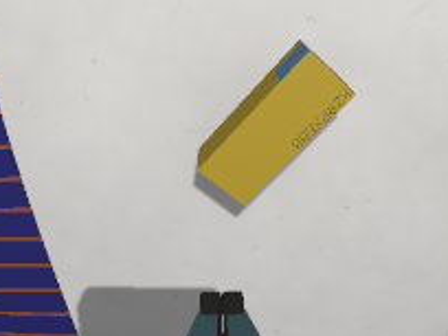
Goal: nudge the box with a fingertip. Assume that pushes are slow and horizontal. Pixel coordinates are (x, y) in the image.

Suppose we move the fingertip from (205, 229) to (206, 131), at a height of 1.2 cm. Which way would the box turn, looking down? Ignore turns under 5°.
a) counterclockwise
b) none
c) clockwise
c
